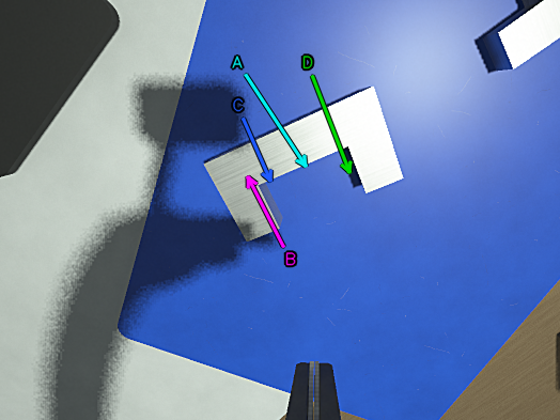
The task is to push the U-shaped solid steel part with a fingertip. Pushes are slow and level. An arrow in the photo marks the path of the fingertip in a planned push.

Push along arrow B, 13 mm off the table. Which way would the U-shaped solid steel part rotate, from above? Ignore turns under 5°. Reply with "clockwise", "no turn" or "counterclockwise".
clockwise
